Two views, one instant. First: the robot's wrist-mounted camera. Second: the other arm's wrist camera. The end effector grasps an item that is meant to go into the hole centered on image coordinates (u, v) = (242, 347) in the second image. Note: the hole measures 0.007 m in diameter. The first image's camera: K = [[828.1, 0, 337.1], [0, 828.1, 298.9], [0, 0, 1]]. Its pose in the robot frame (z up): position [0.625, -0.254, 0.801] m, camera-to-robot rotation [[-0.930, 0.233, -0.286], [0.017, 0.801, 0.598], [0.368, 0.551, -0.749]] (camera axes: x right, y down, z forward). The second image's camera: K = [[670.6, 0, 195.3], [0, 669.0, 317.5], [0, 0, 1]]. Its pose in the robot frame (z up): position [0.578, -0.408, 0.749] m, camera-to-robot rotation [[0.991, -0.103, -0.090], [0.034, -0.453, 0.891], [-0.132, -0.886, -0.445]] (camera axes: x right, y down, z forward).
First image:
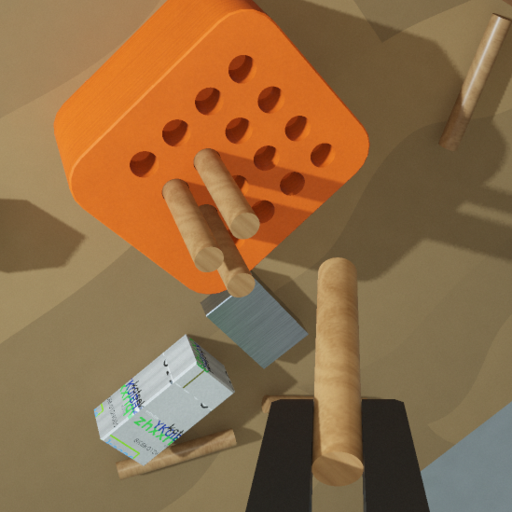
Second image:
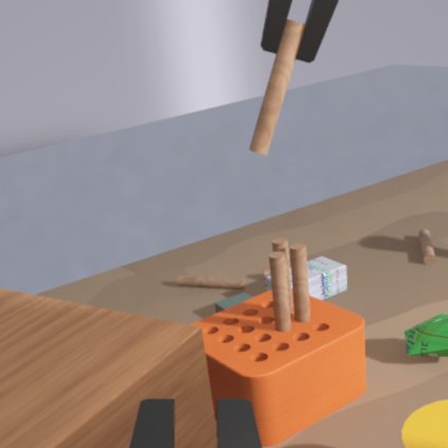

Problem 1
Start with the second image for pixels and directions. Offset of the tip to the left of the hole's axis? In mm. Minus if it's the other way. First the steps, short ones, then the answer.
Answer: Tip at (258, 151), hole at (242, 347)
Gap along the axis ≈ 78.3 mm
Pushed straight in, it lands at (276, 347)
Its miss has a component of 33.9 px to the right
Scale that way ≈ 2.51 px/mm
Offset = 33.9 / 2.51 = 13.5 mm
Answer: -13.5
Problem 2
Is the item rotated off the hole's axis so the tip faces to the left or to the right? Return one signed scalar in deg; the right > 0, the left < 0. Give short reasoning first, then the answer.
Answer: Tip at (258, 151)
30 mm back along its center line: (284, 62)
If it were straight, that would be at (249, 59)
The difference has a component of 34.2 px to the right
At about 3.1 px/mm, that's 34.2 / 3.1 = 11.0 mm
Its back end leans asin(11.0 / 30) = 22° that way, so its tip points to the left
Answer: -22
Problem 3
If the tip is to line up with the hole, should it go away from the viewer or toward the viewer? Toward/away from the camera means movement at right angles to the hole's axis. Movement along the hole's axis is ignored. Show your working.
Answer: The second image: tip at (258, 151), hole at (242, 347)
The first image: tip at (337, 273), hole at (271, 100)
Let g be the gap along the axis, d the offset away from the second image's camera, and s the offset to the right in the second image
s ≈ 13.5 mm
In the second image it looks 66.8 mm out along the axis: 0.87 g + 0.49 d - 0.01 s = 66.8
In the first image it looks -10.0 mm across the axis (right is positive): -0.55 d - 0.83 s = -10.0
Solving: g = 78.2 mm, d = -2.2 mm
Answer: away
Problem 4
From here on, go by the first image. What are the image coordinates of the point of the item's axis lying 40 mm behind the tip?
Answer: (337, 454)
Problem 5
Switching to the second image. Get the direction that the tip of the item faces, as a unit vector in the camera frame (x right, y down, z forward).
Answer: [-0.24, 0.87, 0.43]
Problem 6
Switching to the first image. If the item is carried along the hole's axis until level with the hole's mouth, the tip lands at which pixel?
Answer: (216, 100)
